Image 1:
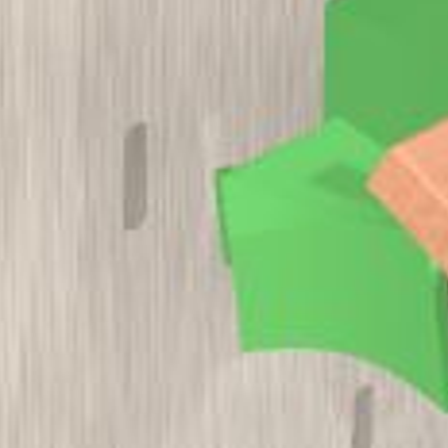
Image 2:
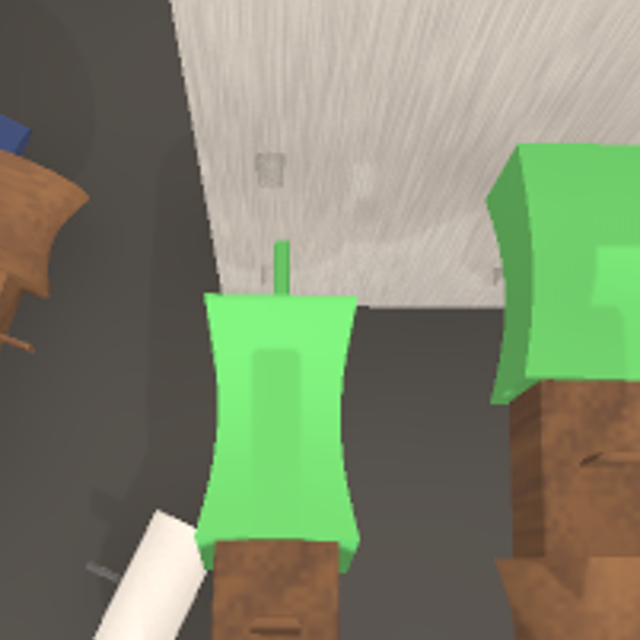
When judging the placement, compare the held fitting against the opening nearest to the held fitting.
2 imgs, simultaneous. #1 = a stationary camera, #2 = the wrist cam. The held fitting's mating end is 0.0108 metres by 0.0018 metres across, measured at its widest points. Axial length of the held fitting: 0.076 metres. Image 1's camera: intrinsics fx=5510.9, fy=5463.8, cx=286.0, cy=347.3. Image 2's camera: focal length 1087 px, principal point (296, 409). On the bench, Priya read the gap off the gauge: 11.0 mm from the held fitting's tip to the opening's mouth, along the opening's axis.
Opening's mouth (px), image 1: (135, 176)
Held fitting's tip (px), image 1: (224, 215)
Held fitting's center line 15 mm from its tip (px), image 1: (333, 245)
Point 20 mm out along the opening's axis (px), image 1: (281, 247)
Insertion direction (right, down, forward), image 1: [-0.74, -0.37, 0.56]
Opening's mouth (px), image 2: (270, 171)
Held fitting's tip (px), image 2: (281, 259)
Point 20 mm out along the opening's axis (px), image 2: (269, 331)
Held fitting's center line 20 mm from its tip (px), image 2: (278, 415)
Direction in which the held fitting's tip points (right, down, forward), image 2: [0.01, -0.95, 0.32]
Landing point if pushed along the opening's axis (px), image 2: (281, 173)
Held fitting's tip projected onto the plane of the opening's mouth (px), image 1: (144, 176)

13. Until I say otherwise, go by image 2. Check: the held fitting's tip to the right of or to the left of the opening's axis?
Right

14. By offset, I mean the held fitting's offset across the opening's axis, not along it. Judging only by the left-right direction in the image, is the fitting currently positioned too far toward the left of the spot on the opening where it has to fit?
No

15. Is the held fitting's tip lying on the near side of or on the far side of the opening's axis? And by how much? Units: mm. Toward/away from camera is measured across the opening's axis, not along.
1 mm to the far side

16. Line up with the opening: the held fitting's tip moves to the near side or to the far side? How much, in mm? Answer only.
1 mm to the near side

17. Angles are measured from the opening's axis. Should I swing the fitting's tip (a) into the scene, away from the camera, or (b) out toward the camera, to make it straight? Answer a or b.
b

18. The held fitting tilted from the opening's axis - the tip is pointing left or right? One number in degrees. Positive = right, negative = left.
+0.8
